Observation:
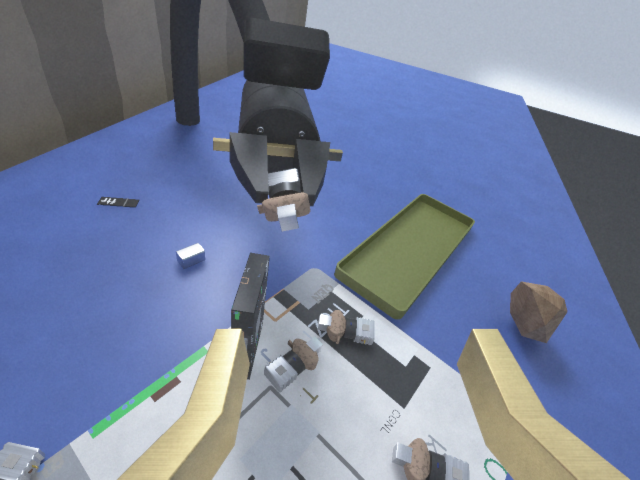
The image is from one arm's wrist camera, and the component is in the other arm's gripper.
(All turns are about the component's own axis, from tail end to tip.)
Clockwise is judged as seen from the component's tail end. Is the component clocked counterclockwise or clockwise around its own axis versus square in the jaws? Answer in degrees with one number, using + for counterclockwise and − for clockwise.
-17

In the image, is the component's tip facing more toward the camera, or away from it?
toward
